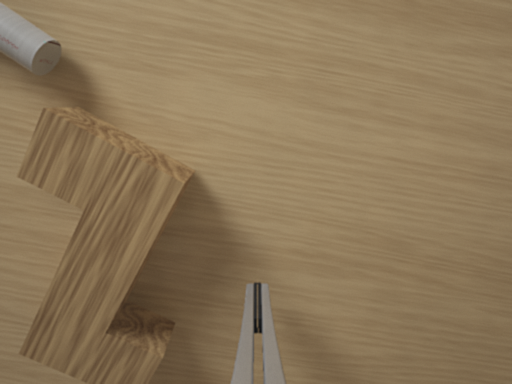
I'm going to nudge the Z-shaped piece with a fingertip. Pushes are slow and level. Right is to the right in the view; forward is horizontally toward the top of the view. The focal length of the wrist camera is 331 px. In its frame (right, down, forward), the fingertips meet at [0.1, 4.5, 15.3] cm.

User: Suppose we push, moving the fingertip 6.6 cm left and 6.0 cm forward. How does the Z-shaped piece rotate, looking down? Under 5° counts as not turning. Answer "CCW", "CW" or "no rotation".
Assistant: CCW

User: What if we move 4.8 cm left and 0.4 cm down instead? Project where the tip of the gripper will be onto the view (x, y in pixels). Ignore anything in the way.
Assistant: [156, 284]
